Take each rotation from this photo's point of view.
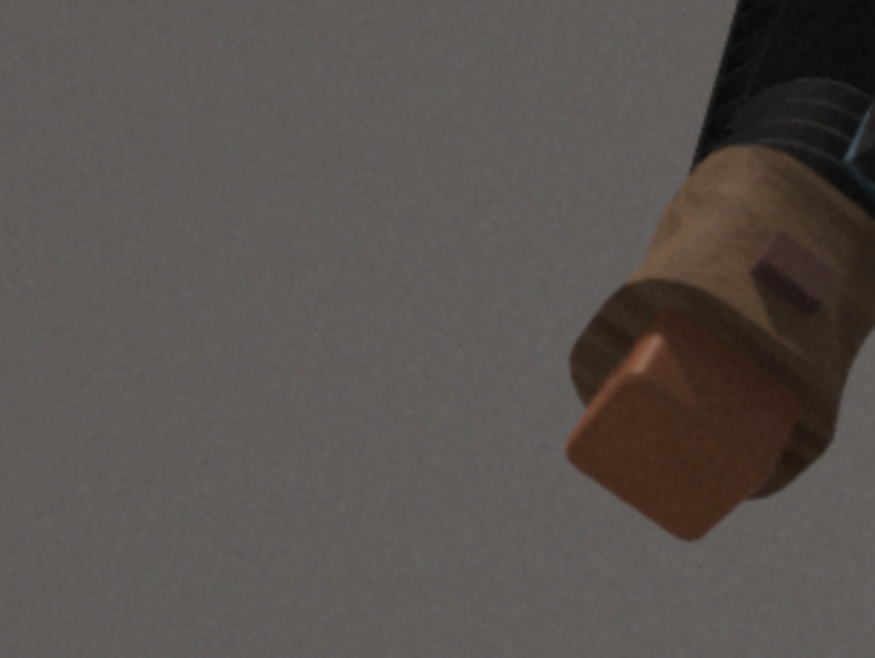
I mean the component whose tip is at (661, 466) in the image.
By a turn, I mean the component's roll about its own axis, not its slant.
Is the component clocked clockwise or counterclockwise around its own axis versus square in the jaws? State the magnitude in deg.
counterclockwise, 17 deg

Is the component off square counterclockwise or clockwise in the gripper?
counterclockwise
